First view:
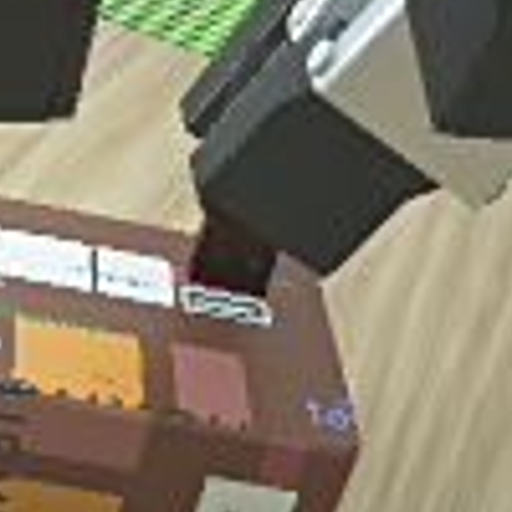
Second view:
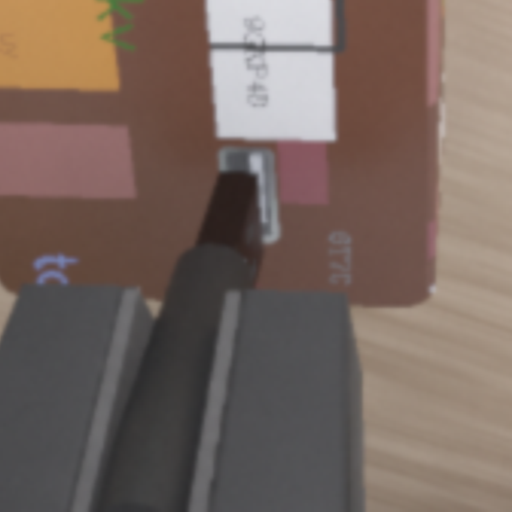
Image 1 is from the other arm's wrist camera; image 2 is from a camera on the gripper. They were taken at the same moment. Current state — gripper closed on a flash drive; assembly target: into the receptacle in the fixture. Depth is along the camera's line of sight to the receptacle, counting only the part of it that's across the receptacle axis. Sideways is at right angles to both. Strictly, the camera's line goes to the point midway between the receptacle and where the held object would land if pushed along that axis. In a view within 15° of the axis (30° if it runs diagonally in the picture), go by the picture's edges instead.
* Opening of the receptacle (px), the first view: [225, 305]
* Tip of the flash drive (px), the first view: [225, 283]
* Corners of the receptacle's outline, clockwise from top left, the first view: [185, 289], [262, 304], [266, 321], [188, 306]
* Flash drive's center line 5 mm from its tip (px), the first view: [234, 255]
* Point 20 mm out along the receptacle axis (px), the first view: [261, 191]
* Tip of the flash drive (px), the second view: [242, 211]
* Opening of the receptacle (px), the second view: [249, 195]
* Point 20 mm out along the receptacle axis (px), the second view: [207, 342]
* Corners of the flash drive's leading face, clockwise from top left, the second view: [218, 169], [259, 170], [265, 253], [226, 251]
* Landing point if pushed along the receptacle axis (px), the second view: [249, 188]
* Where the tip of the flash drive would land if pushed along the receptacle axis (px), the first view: [219, 304]
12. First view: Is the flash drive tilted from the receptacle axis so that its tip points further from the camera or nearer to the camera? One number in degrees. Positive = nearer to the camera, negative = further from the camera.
-0.2
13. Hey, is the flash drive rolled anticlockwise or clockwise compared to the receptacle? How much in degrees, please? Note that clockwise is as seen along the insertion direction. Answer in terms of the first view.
0.0°
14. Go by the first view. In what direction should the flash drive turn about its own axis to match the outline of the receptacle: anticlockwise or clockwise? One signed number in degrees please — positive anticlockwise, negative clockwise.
0.0
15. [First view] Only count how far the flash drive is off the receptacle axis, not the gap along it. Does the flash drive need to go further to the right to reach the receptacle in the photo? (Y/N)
Y
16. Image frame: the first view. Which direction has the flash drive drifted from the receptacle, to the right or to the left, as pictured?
It has drifted to the left.
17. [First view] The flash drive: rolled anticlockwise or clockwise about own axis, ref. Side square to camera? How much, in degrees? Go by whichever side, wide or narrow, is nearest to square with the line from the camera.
Can't tell exactly from this view: somewhere between 3.0° anticlockwise and 33.0° anticlockwise. A closer look or another angle would help.
